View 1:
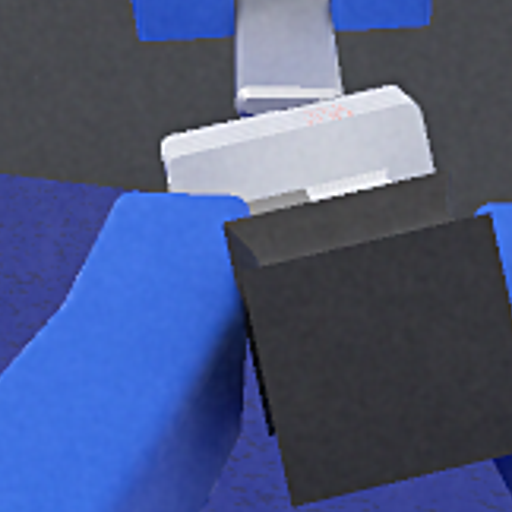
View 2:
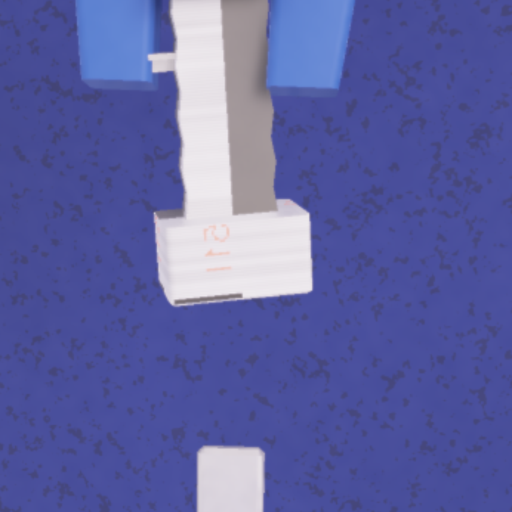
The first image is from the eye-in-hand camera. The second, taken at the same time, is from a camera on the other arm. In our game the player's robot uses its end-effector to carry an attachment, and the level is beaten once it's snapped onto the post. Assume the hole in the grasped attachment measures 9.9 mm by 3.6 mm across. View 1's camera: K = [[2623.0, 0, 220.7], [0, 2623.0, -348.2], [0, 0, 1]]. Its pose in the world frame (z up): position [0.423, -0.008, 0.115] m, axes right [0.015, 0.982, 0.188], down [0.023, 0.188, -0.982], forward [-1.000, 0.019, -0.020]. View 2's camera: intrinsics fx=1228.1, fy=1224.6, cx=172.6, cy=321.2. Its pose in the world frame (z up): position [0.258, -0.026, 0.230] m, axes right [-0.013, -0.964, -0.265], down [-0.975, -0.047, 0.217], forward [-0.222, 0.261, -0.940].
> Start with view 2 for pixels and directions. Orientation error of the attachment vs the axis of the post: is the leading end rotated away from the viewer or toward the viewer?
Away
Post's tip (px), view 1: [290, 106]
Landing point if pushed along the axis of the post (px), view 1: [290, 107]
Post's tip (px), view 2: [231, 447]
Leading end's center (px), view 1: [297, 190]
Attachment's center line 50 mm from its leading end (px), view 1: [381, 339]
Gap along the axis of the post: 21.9 mm
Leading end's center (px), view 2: [234, 288]

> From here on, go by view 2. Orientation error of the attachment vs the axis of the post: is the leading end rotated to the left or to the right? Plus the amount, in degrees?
Right, 4°

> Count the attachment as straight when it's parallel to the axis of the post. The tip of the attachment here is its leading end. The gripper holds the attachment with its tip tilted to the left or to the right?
The tip is tilted to the right.

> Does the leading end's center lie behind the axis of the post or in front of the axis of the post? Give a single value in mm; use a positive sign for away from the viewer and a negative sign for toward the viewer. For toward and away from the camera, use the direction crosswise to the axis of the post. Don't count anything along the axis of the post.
0.1
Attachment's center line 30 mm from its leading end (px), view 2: [221, 62]
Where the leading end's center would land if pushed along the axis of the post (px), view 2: [230, 447]

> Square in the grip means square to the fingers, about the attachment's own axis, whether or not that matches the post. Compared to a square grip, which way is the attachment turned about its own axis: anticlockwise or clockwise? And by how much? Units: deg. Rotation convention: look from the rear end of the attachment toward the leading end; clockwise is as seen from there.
Anticlockwise, 14°

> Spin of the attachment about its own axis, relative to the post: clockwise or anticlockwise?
Anticlockwise
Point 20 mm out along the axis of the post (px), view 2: [234, 302]
